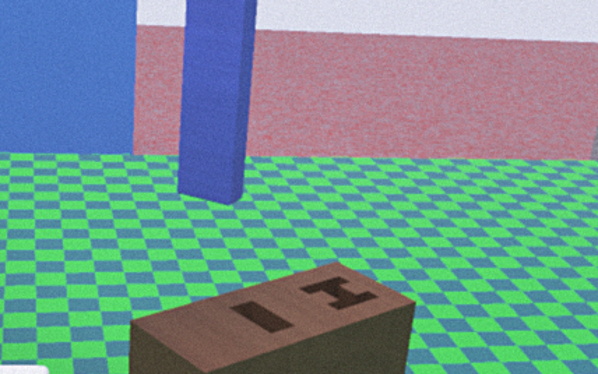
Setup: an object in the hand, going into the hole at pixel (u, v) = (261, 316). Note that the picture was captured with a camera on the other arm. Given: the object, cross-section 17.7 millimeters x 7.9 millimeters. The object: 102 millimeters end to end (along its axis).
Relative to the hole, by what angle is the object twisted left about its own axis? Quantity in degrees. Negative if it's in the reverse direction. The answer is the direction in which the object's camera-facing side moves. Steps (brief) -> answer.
Across its leading end, its midline runs from (185, 190) to (234, 202)
Matched to the hole, that would run from (192, 188) to (227, 205)
So it's rolled about 24° right
=> -24

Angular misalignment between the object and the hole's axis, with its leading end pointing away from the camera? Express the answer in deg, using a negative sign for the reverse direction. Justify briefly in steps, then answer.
Leading end at (209, 196)
50 mm back along its center line: (220, 24)
If it were straight, that would be at (220, 24)
The difference has a component of 0.0 px away from the camera
At about 0.71 px/mm, that's 0.0 / 0.71 = 0.0 mm
Its upper end leans asin(0.0 / 50) = 0° that way
=> 0

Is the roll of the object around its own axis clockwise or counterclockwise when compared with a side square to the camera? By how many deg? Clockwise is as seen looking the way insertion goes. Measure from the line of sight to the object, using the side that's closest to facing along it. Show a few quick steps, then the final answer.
Across its leading end, its midline runs from (185, 190) to (234, 202)
Square to the camera, that would run from (181, 194) to (237, 198)
So it's rolled about 27° clockwise
=> Clockwise, 27°

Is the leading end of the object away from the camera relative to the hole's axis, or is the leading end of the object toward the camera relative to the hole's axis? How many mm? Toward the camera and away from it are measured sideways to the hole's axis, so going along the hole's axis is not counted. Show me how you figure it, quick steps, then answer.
Leading end at (209, 196), hole at (261, 316)
Gap along the axis ≈ 26.9 mm
Pushed straight in, it lands at (204, 279)
Its miss has a component of 32.3 px away from the camera
Scale that way ≈ 1.46 px/mm
Offset = 32.3 / 1.46 = 22.1 mm
=> Away, 22.1 mm

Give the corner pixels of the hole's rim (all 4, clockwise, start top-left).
(228, 307), (252, 300), (295, 325), (271, 333)

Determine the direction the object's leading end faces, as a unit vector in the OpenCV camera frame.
[-0.08, 0.90, 0.42]

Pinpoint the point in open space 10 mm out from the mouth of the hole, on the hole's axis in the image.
(264, 284)
